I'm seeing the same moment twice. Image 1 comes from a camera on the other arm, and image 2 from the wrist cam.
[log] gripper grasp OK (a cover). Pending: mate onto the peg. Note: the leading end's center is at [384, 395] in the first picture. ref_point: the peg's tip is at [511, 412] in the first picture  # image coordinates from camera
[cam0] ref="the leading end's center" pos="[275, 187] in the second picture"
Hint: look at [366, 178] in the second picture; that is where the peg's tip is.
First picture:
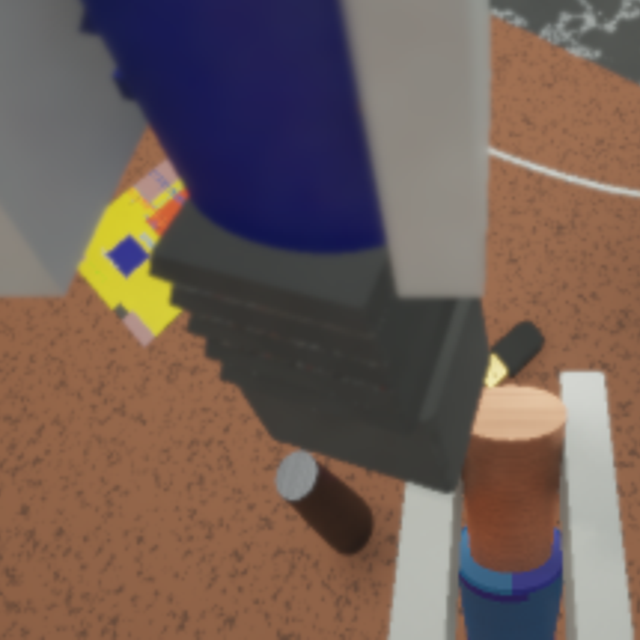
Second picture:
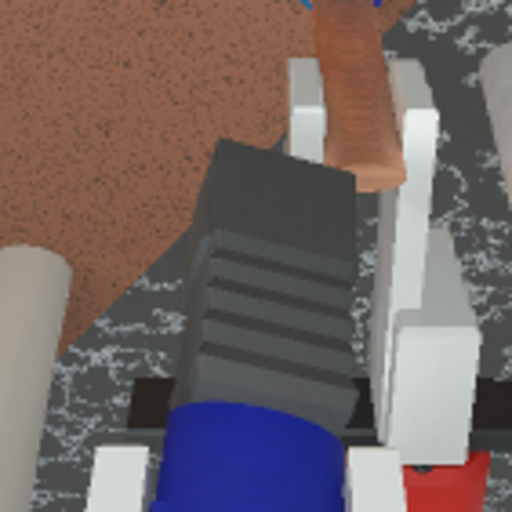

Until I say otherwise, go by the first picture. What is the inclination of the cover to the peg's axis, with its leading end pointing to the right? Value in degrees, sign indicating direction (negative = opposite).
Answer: 3
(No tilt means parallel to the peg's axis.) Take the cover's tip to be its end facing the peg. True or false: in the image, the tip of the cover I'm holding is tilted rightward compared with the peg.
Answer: True
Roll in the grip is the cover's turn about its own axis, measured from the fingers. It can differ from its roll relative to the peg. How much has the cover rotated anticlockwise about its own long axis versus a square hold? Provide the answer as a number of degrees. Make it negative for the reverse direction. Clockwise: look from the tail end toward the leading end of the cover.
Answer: -15
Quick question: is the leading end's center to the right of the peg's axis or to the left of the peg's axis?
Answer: left
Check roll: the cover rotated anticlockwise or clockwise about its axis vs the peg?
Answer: clockwise
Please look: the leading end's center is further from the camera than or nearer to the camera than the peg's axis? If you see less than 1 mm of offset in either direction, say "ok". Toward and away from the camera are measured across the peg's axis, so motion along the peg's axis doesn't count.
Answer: further
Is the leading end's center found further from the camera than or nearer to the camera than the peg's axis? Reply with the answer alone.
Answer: further
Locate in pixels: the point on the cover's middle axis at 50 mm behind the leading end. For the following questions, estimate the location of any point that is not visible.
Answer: [290, 153]
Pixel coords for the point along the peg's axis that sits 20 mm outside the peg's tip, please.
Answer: [511, 339]
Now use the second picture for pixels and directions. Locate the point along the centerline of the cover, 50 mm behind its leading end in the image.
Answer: [254, 474]
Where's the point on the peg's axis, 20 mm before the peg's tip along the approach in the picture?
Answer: [378, 268]
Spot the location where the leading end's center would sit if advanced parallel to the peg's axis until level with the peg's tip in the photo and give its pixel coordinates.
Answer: [275, 174]
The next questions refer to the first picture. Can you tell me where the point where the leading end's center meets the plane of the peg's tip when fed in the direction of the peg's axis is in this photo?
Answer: [386, 406]
